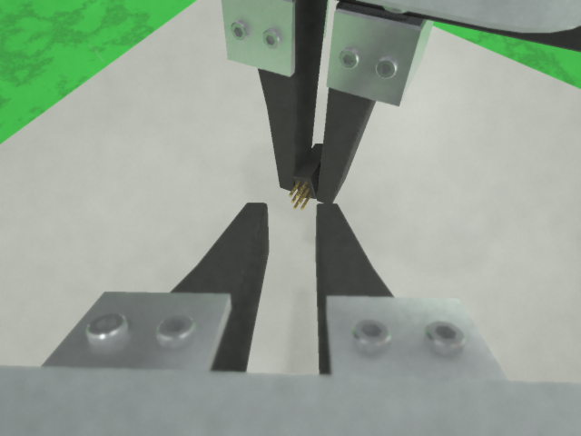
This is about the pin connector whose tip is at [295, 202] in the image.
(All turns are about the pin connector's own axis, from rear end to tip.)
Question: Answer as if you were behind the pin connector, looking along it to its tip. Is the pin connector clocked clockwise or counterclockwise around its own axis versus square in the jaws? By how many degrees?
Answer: 19 degrees clockwise
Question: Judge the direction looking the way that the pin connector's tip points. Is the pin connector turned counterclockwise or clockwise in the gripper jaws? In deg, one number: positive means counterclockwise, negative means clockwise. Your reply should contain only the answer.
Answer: -19
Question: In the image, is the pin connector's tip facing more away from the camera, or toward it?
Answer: toward
